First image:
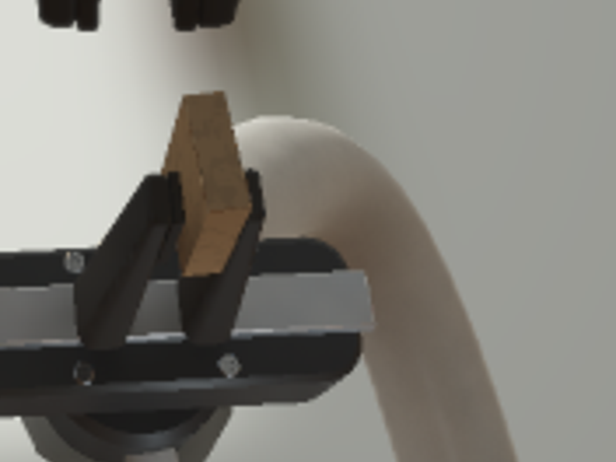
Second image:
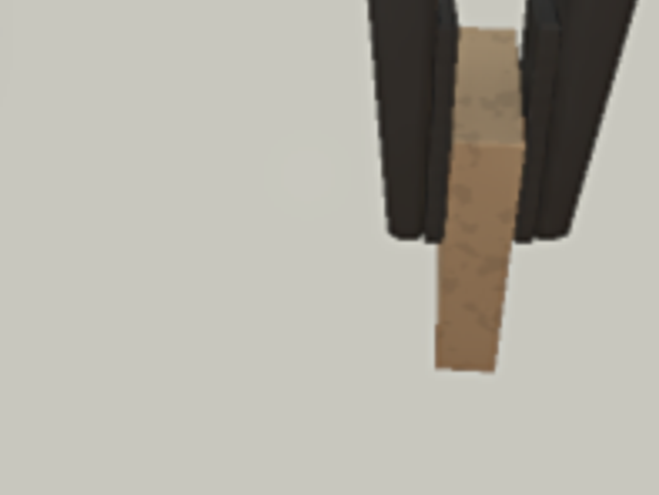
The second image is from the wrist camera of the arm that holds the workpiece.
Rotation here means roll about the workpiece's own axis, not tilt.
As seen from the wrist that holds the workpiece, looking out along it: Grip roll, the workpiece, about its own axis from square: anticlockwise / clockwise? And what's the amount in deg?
4 deg clockwise
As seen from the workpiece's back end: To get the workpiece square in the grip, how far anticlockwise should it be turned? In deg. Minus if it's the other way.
4
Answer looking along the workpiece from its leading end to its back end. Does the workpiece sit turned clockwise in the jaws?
No
